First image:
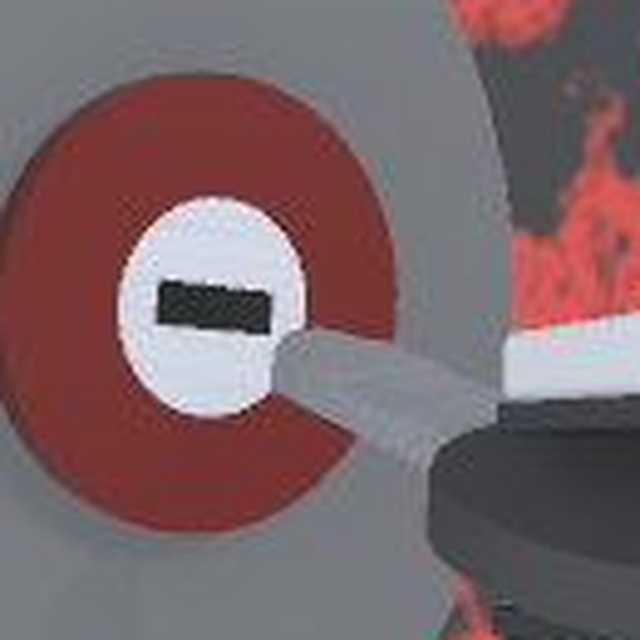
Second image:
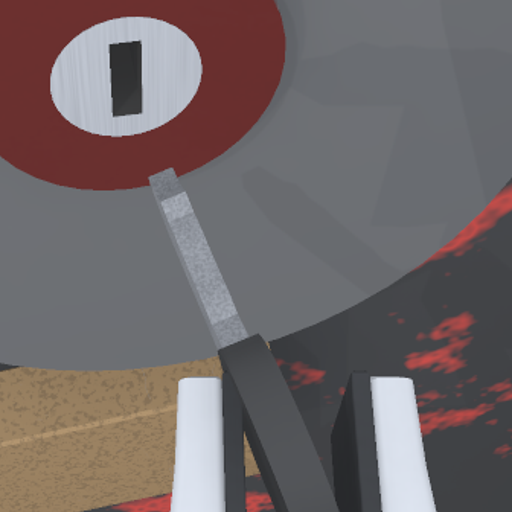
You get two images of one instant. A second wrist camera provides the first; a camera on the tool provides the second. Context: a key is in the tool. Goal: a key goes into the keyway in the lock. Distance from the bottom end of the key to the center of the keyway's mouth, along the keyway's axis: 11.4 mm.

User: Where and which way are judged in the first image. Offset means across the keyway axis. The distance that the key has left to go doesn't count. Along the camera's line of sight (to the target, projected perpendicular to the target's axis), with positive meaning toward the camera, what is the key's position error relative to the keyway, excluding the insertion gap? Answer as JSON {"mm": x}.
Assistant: {"mm": 0.7}

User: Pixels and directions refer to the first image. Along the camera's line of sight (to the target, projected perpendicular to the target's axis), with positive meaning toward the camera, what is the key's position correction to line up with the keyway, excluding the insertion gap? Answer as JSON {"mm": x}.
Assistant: {"mm": -0.7}

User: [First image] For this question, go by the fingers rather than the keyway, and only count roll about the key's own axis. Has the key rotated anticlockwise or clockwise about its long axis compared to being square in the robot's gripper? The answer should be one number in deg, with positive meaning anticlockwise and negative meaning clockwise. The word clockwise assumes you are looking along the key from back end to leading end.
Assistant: 11.8

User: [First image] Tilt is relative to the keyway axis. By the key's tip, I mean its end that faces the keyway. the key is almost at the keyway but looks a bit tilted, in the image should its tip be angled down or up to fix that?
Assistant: its tip should be angled down.

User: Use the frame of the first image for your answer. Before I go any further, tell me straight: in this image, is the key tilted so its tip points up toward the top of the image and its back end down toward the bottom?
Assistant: Yes

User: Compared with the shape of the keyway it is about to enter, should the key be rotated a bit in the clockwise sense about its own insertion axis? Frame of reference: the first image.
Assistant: Yes

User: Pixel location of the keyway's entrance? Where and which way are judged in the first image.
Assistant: [215, 308]

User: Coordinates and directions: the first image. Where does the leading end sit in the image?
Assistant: [303, 348]

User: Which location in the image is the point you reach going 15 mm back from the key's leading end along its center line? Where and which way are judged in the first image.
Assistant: [456, 420]

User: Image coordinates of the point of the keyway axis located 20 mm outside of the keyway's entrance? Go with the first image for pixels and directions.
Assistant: [405, 335]

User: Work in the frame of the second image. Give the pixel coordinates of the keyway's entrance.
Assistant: [126, 80]

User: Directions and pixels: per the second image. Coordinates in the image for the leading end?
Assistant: [162, 180]

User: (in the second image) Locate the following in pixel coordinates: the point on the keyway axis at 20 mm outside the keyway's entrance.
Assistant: [160, 255]

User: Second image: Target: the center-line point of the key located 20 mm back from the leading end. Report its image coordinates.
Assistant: [241, 362]

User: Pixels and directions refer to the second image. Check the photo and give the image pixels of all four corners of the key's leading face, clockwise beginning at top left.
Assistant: [148, 177], [172, 167], [177, 184], [153, 194]

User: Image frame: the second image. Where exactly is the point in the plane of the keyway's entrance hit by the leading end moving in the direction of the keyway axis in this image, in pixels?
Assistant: [143, 84]

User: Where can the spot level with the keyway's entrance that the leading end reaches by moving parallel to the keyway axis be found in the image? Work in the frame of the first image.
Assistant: [202, 331]
